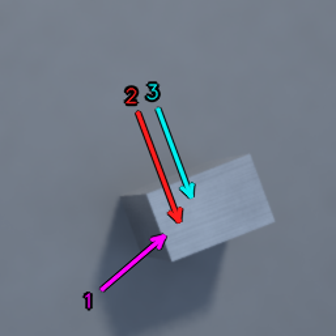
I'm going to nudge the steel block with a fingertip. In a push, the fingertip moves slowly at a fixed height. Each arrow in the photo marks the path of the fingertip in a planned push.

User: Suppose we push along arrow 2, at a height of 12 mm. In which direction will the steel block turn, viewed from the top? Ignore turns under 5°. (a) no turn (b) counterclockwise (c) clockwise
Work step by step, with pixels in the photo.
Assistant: The push goes from (138, 112) to (178, 220).
In the photo, it goes mostly down.
The center of mass is at (192, 208).
The push's line passes left of the center of mass.
Pushing down, left of the center of mass, turns it counterclockwise.
Answer: b
